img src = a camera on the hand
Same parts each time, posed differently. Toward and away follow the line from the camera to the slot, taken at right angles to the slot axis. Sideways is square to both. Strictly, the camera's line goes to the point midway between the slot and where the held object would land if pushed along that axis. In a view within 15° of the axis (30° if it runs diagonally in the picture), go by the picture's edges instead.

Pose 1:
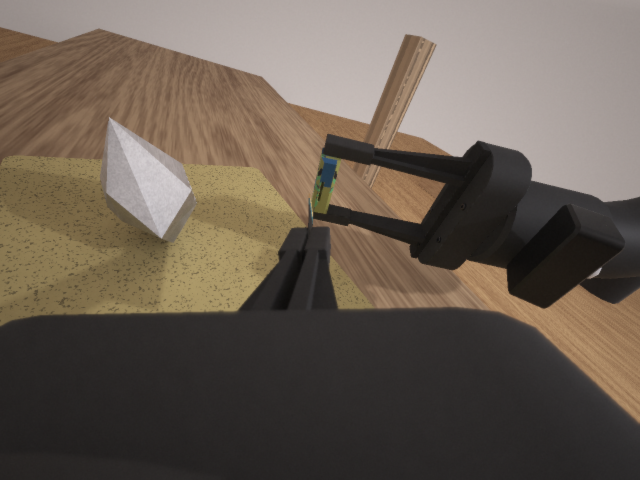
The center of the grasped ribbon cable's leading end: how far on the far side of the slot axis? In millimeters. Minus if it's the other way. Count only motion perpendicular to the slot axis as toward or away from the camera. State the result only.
-13.6
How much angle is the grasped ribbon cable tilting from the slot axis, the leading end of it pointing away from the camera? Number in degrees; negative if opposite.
-2
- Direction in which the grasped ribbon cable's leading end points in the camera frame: [-0.01, -0.75, 0.66]

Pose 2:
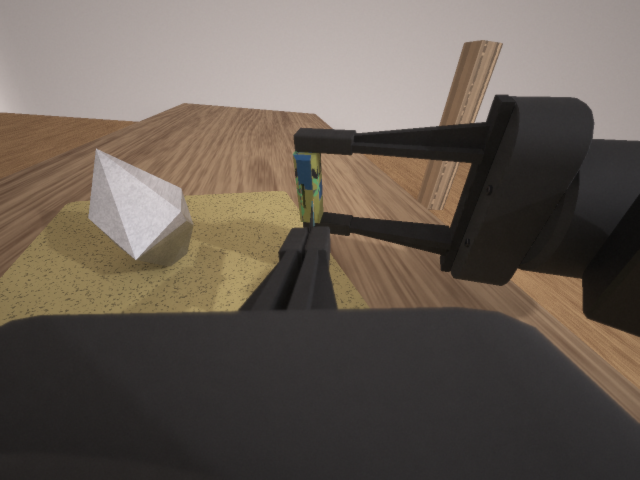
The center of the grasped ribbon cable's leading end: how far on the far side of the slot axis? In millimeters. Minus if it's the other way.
2.3
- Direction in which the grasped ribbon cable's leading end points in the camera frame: [0.03, -0.66, 0.75]
